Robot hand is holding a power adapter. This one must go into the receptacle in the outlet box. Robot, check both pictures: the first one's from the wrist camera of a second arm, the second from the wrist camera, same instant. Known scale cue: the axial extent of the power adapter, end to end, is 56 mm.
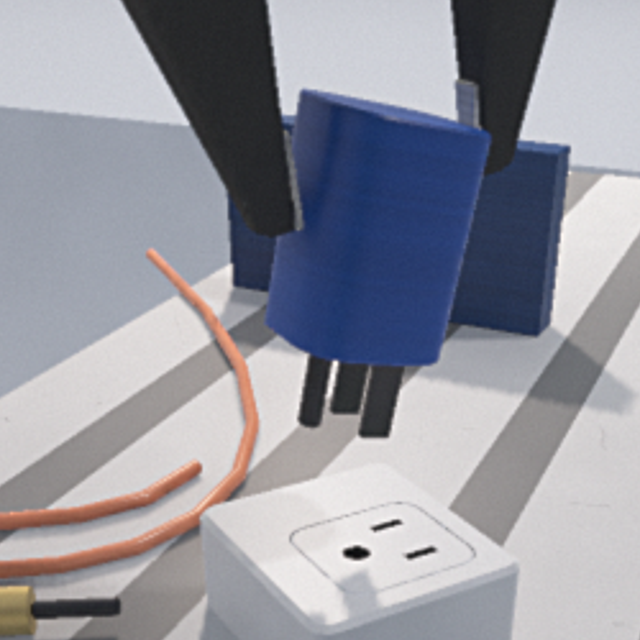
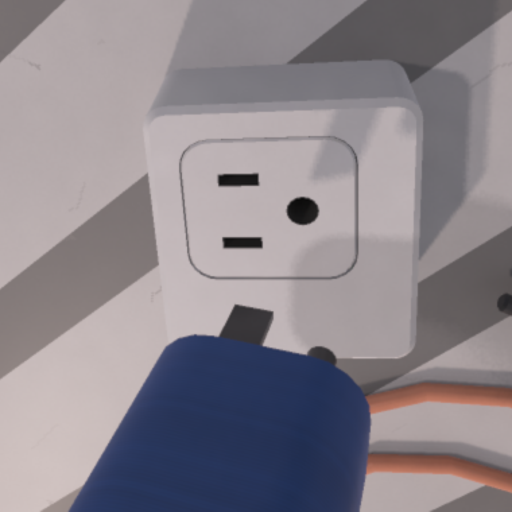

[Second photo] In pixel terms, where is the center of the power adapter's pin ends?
(285, 349)
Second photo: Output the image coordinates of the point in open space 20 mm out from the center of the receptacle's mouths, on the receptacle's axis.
(264, 273)
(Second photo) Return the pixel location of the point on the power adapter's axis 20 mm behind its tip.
(252, 438)
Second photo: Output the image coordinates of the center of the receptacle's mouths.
(269, 211)
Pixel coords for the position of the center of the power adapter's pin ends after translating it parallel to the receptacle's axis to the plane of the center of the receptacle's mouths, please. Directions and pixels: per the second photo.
(286, 276)
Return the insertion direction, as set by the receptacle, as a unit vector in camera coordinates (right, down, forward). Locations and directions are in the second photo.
[0.14, -0.40, 0.91]
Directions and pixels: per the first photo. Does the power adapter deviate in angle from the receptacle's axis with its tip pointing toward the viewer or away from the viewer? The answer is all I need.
Toward
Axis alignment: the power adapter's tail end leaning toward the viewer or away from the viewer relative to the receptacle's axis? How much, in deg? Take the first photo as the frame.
6° away
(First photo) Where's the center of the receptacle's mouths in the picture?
(381, 545)
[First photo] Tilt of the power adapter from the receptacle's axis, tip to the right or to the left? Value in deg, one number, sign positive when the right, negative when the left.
-11
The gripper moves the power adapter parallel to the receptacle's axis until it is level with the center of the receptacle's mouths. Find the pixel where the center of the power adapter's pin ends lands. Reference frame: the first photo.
(335, 519)
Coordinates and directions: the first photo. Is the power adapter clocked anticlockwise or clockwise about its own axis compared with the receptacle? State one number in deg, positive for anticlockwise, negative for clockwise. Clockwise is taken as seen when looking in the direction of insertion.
-4
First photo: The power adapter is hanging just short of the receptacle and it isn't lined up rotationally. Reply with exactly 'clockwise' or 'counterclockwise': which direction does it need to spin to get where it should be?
counterclockwise
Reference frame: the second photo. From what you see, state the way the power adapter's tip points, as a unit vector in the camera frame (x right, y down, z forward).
[0.35, -0.39, 0.86]
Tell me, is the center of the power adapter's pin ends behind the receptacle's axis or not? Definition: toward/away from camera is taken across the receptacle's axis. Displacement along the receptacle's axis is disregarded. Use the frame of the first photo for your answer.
Yes
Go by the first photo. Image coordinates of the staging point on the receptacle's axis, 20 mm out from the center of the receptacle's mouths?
(384, 453)
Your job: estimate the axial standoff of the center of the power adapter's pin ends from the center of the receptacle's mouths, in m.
0.021
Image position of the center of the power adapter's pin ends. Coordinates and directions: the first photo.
(335, 425)
